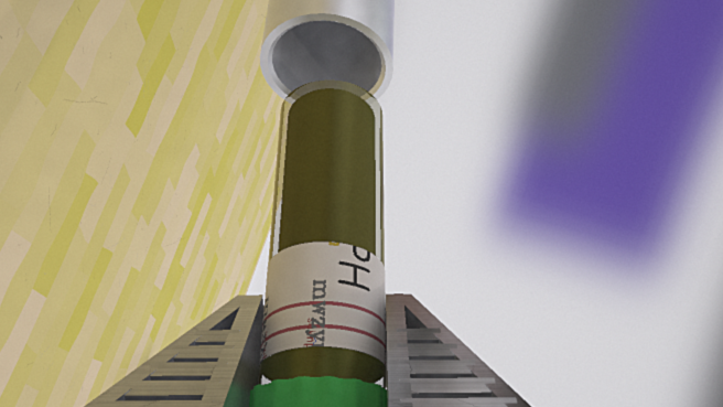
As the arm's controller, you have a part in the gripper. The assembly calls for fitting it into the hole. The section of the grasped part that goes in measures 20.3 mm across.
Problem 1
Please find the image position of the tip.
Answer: [332, 112]
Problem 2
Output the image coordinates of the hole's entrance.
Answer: [326, 67]
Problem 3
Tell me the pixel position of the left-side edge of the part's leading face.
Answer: [285, 109]
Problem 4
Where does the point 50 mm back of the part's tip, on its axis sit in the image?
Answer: [324, 345]
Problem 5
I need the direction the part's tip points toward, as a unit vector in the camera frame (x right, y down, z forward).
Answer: [-0.01, -0.87, 0.50]
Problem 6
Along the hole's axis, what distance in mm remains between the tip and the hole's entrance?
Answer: 9.6 mm
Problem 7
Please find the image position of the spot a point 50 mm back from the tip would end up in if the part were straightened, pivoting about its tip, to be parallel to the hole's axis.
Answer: [314, 342]
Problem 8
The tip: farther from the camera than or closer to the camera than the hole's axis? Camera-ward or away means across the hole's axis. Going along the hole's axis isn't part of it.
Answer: Farther
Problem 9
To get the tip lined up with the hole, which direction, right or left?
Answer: Left
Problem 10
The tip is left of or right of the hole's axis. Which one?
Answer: Right
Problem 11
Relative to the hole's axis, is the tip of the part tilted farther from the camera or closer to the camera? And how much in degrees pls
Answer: Closer, 1 degree
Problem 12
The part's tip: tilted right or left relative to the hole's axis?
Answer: Left
